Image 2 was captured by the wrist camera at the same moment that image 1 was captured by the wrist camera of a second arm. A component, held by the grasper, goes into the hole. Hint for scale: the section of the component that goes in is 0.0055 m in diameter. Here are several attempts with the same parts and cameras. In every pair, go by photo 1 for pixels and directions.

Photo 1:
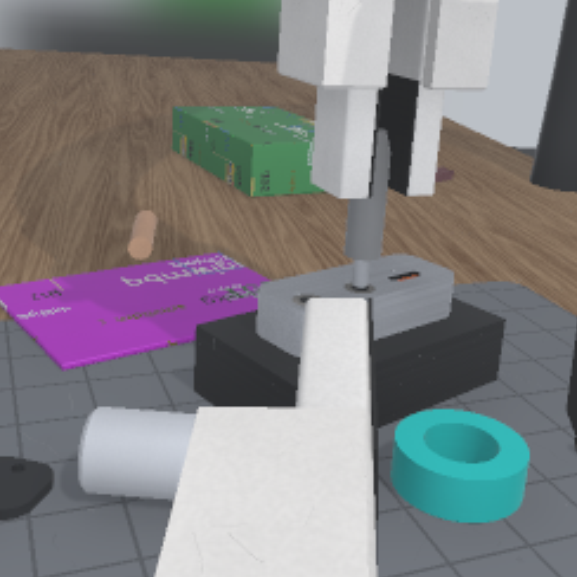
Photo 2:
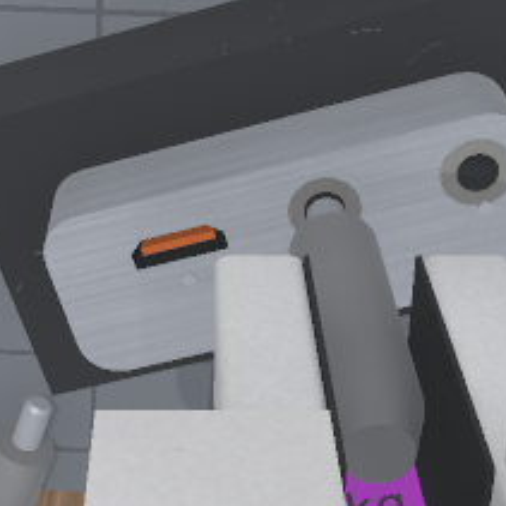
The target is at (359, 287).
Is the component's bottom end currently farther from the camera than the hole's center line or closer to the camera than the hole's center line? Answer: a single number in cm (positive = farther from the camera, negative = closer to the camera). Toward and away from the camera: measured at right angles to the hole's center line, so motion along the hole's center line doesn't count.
+0.01
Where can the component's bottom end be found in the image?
(359, 286)
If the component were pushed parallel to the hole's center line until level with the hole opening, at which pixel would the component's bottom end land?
(359, 287)
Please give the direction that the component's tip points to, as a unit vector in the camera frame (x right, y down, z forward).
[-0.07, 0.96, 0.27]

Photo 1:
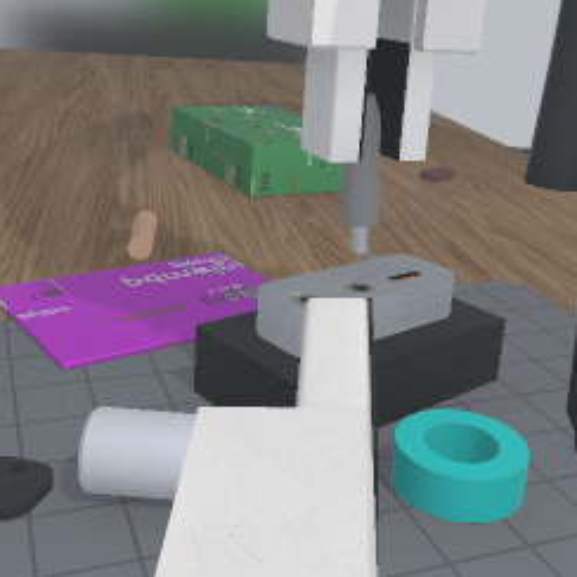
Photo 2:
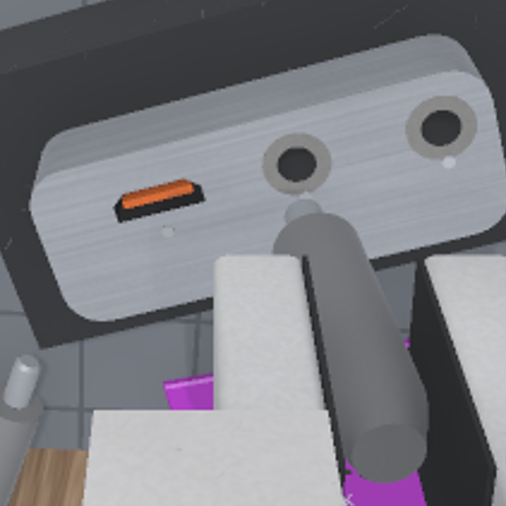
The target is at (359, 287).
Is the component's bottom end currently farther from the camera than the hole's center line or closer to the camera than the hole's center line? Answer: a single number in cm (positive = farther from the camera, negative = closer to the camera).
+0.19
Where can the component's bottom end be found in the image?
(359, 253)
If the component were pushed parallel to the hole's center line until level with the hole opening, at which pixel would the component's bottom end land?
(356, 285)
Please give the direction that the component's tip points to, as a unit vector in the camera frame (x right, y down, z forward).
[0.00, 0.95, 0.31]

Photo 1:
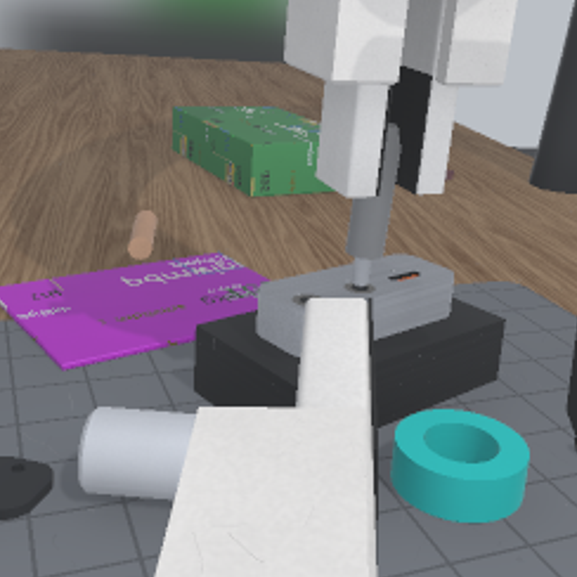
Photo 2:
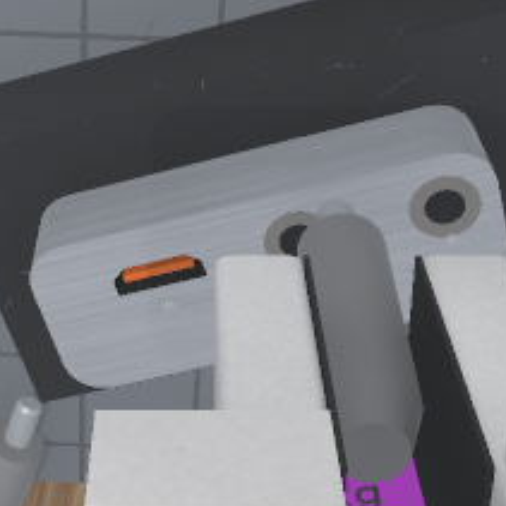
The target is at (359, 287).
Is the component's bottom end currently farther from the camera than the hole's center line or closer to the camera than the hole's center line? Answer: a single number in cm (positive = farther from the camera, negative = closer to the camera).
-0.89
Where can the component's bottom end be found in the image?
(359, 284)
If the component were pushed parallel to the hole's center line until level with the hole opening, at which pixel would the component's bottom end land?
(357, 297)
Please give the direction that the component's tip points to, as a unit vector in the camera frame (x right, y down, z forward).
[-0.13, 0.94, 0.31]
